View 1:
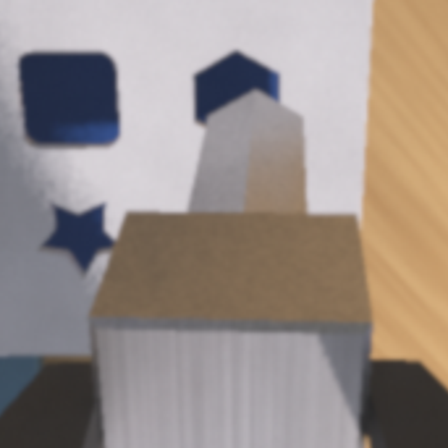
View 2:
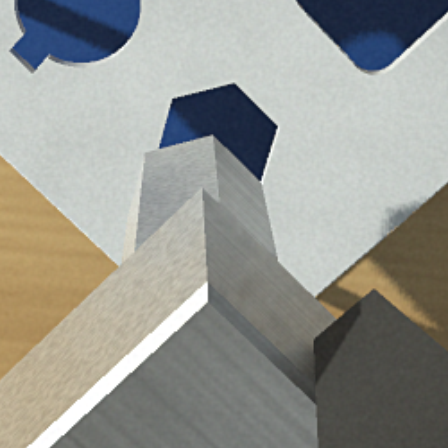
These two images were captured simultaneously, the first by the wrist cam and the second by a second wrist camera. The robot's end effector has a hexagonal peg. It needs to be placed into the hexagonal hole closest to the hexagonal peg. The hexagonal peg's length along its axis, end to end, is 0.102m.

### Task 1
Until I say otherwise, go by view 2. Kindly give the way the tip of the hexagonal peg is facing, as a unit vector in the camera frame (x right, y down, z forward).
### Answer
[0.01, -0.36, 0.93]

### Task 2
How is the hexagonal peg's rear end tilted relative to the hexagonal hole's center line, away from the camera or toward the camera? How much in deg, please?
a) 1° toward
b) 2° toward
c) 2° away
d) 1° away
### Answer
b

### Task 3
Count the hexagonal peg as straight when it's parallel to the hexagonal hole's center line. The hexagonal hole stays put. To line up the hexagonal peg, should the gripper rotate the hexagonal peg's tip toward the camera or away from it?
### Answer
Rotate the tip 2° toward the camera.

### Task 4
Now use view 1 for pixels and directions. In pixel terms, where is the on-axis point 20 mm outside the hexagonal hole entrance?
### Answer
(237,127)

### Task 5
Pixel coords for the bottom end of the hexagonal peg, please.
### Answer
(255,142)

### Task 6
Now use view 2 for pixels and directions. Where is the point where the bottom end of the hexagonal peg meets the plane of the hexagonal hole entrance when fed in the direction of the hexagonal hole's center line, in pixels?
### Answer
(199,153)

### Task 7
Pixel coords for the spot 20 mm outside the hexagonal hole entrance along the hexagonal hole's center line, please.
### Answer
(215,176)

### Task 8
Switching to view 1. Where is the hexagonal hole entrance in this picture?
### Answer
(236,98)

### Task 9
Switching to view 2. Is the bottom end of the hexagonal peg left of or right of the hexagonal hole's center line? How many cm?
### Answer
Left, 0.31 cm

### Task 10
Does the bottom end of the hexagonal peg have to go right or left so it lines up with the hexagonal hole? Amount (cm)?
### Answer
Right, 0.31 cm

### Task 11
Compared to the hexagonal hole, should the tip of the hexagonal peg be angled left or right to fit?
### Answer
Right.

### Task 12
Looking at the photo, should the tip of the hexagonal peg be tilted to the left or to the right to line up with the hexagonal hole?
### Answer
To the right.

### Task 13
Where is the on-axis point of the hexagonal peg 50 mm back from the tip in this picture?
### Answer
(197,311)

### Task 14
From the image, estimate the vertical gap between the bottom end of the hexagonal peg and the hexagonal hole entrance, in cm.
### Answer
2.70 cm

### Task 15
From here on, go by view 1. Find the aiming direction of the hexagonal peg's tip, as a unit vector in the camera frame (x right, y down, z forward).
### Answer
[0.08, -0.45, 0.89]

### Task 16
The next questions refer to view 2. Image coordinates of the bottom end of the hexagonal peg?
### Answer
(194,200)

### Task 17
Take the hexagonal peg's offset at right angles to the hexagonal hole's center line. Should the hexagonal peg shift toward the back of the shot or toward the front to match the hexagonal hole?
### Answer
Toward the front

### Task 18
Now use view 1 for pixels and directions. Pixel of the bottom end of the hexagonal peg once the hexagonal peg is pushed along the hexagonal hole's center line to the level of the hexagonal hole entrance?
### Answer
(252,101)

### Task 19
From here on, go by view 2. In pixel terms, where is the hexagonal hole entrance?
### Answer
(217,143)

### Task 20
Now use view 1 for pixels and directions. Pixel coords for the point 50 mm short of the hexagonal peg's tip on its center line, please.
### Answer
(246,247)
